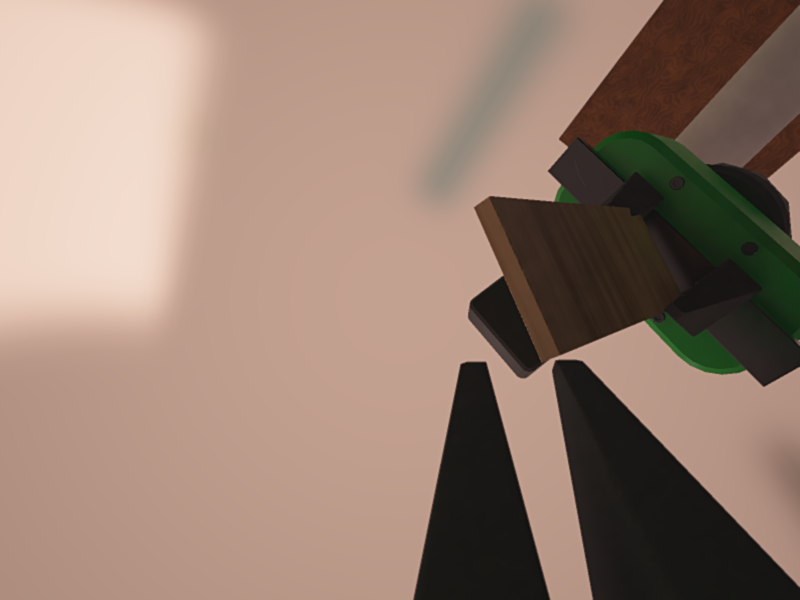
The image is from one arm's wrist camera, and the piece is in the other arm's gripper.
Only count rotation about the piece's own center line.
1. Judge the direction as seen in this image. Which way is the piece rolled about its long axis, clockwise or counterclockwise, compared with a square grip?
Clockwise

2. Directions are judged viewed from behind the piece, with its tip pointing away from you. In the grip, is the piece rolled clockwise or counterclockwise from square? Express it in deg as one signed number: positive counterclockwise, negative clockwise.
16

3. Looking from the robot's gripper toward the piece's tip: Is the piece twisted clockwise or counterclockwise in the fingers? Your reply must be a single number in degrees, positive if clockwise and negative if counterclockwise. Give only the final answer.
-16
